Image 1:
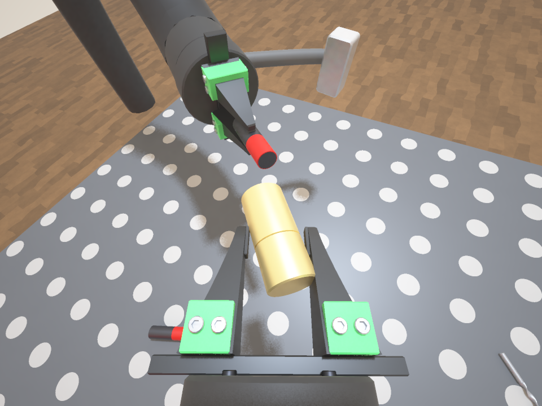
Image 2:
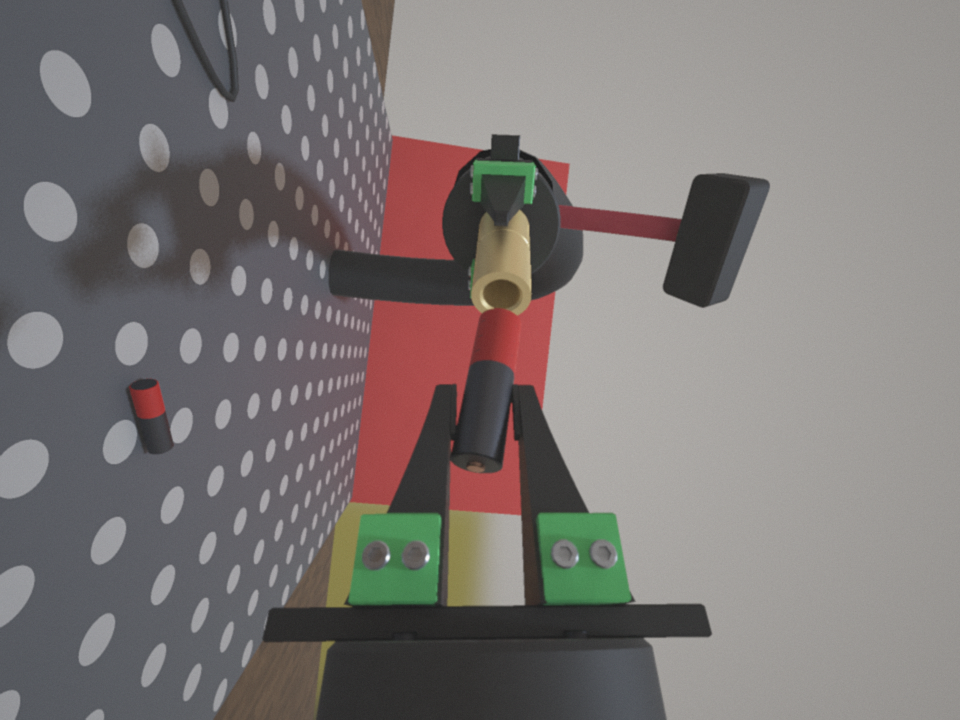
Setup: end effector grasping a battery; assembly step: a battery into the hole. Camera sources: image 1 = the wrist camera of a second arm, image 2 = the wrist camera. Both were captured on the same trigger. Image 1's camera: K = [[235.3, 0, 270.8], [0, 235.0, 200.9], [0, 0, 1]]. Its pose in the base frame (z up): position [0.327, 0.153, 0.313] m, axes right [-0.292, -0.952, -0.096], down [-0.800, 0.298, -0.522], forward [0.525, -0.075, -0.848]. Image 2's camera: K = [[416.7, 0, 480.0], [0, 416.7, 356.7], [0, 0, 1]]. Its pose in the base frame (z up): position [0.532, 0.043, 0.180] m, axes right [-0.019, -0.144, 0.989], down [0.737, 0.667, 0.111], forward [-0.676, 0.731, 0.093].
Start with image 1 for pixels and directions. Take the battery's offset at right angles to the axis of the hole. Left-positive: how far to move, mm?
11.0 mm
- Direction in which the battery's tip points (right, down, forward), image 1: [0.41, 0.68, -0.60]
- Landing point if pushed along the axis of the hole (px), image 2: (502, 272)
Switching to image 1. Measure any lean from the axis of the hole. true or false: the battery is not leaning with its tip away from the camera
true
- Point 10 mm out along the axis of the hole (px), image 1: (257, 183)
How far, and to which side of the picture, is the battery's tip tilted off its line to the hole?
9° to the right
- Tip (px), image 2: (500, 321)
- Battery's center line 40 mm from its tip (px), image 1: (246, 129)
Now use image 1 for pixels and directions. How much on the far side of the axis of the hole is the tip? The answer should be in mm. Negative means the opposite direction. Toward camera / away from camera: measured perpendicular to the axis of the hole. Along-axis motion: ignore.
2.8
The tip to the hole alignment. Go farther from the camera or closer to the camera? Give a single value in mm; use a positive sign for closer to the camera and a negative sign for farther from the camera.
2.8
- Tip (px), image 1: (267, 160)
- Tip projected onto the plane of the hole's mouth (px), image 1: (280, 192)
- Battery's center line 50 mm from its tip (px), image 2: (476, 464)
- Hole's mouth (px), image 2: (501, 296)
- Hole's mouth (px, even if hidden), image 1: (261, 196)
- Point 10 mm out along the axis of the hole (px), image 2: (500, 313)
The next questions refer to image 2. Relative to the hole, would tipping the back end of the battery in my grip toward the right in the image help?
Yes
